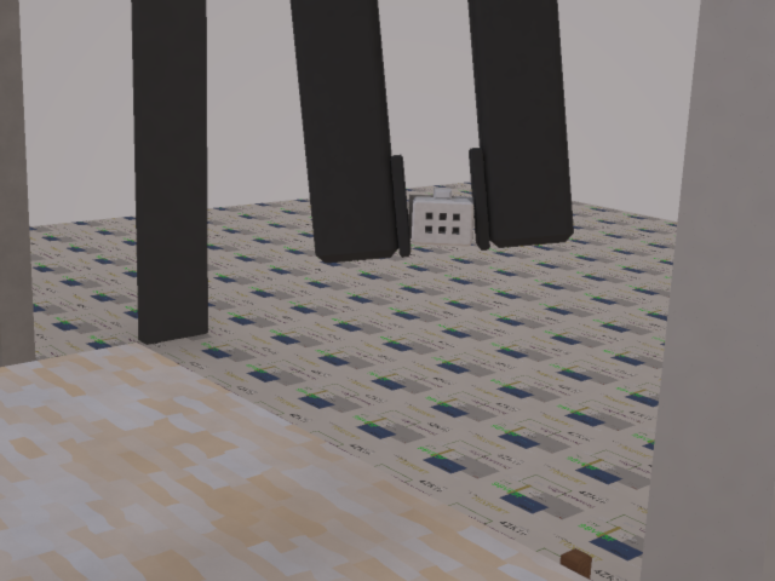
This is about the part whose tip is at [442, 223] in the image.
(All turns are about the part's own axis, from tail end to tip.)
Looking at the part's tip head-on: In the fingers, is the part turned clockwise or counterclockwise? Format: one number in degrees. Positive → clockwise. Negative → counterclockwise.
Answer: 8
